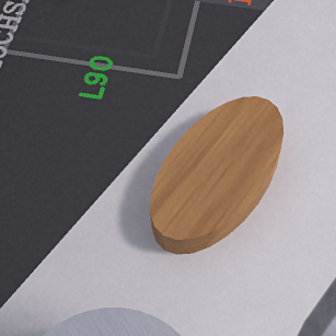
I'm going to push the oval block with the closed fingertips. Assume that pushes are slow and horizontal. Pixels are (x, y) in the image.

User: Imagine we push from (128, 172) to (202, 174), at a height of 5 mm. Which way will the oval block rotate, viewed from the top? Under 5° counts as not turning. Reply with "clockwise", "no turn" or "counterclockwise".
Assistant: no turn
